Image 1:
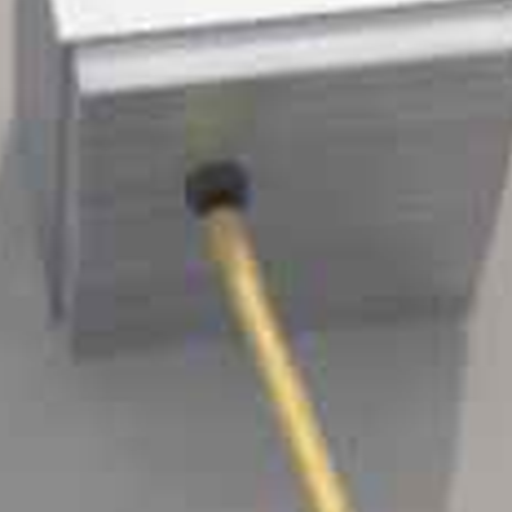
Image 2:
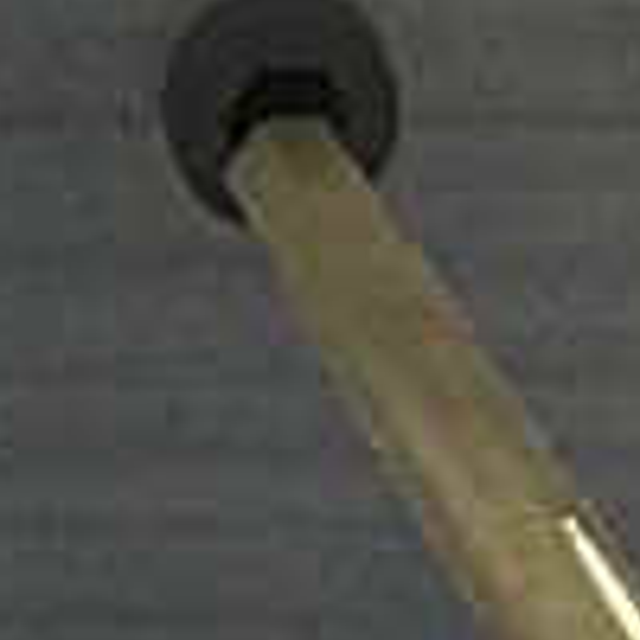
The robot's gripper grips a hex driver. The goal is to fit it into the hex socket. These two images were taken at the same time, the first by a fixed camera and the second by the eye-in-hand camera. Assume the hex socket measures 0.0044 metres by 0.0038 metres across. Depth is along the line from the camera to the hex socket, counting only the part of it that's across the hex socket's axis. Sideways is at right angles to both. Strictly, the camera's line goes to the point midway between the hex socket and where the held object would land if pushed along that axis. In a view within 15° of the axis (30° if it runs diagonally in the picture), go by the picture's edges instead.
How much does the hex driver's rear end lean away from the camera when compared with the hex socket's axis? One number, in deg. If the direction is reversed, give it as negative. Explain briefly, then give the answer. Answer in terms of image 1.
If it were straight, the hex driver would be seen about 54° from end-on
It's seen about 57° from end-on
Its rear end leans 57 - 54 = 3° further from the camera, so its tip points nearer to the camera
Answer: 3

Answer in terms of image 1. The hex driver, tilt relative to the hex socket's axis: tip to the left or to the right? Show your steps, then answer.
Tip at (219, 216)
30 mm back along its center line: (295, 421)
If it were straight, that would be at (266, 424)
The difference has a component of 29.1 px to the right
At about 8.79 px/mm, that's 29.1 / 8.79 = 3.3 mm
Its rear end leans asin(3.3 / 30) = 6° that way, so its tip points to the left
Answer: left

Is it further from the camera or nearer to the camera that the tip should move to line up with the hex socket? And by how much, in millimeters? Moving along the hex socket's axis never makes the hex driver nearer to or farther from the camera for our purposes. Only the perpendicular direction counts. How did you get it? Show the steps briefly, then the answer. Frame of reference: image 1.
Image 1: tip at (219, 216), hex socket at (219, 199)
Image 2: tip at (284, 169), hex socket at (286, 122)
Let g be the gap along the axis, d the offset away from image 1's camera, and s the offset to the right in image 1
s ≈ -0.4 mm
In image 1 it looks 1.9 mm out along the axis: 0.81 g + 0.59 d = 1.9
In image 2 it looks 1.4 mm out along the axis: 0.38 g + 0.91 d + 0.19 s = 1.4
Solving: g = 1.7 mm, d = 0.9 mm
Answer: 0.9 mm nearer
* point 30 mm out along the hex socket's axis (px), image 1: (266, 406)
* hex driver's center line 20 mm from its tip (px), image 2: (450, 430)
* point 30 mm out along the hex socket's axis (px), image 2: (425, 510)
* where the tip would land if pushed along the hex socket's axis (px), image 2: (277, 149)
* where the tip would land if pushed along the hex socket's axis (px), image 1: (217, 204)
